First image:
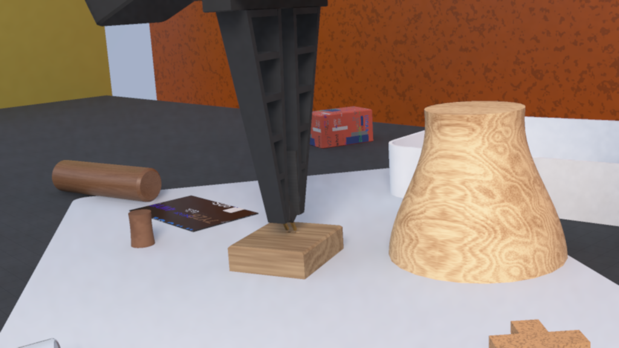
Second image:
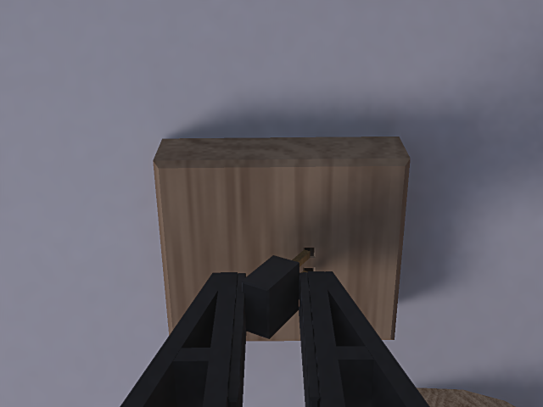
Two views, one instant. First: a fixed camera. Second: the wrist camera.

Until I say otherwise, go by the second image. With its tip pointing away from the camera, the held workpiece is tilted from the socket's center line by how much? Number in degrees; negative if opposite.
6
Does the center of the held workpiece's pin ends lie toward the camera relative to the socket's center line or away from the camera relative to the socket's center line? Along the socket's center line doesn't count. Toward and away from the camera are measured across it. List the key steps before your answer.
The second image: tip at (306, 264), socket at (309, 262)
The first image: tip at (291, 229), socket at (293, 232)
Let g be the gap along the axis, d the offset away from the second image's camera, and s the offset to the right in the second image
s ≈ -0.6 mm
In the second image it looks 0.3 mm out along the axis: 0.51 g + 0.86 d = 0.3
In the first image it looks 1.5 mm out along the axis: 0.96 g - 0.11 d + 0.27 s = 1.5
Solving: g = 1.7 mm, d = -0.6 mm
Answer: toward
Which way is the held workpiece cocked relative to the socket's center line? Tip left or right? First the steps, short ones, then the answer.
Tip at (306, 264)
20 mm back along its center line: (258, 307)
If it were straight, that would be at (312, 318)
The difference has a component of 53.1 px left
At about 5.25 px/mm, that's 53.1 / 5.25 = 10.1 mm
Its tail end leans asin(10.1 / 20) = 30° that way, so its tip points right
Answer: right
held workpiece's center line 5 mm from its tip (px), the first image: (288, 223)
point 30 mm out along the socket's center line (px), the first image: (289, 180)
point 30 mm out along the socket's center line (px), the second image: (318, 349)
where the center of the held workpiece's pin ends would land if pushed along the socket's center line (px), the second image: (306, 260)
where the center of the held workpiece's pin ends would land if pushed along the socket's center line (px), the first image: (291, 232)
